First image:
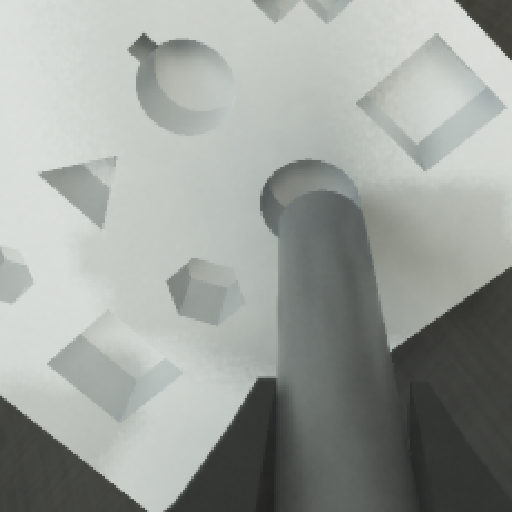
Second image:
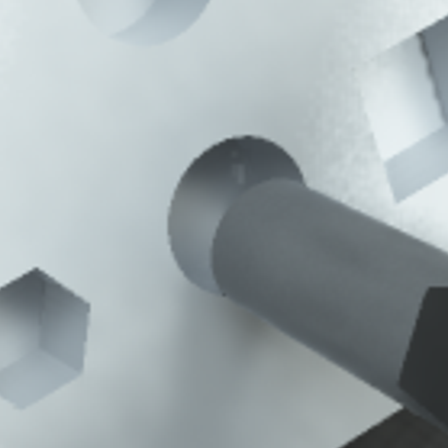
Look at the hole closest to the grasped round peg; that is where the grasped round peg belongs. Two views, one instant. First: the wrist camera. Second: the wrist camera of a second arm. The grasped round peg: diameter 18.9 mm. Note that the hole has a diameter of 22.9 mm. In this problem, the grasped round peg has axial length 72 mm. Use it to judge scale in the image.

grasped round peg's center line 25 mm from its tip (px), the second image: [376, 302]
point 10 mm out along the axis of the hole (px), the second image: [278, 230]
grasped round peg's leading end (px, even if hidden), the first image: [321, 224]
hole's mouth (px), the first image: [310, 205]
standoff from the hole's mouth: 4.2 mm
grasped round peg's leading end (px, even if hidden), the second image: [265, 242]

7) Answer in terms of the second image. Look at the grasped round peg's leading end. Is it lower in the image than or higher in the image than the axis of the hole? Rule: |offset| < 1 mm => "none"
lower
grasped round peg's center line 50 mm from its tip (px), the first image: [340, 440]

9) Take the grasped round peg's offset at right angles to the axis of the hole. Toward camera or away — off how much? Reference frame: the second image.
2.7 mm away from the camera.

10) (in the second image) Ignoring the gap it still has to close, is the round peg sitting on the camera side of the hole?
No

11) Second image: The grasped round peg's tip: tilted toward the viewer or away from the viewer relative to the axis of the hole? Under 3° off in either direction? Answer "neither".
toward
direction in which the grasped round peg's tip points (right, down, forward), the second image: [-0.43, -0.34, 0.84]

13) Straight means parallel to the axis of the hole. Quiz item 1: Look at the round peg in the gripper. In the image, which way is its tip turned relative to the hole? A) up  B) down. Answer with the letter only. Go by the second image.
A

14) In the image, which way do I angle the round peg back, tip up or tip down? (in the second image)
Tip down
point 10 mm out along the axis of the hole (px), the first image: [308, 229]
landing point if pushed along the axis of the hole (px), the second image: [249, 236]
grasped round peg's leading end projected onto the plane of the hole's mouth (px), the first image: [322, 214]
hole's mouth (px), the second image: [239, 217]

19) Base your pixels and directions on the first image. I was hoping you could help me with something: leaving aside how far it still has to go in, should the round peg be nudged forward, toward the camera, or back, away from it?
forward
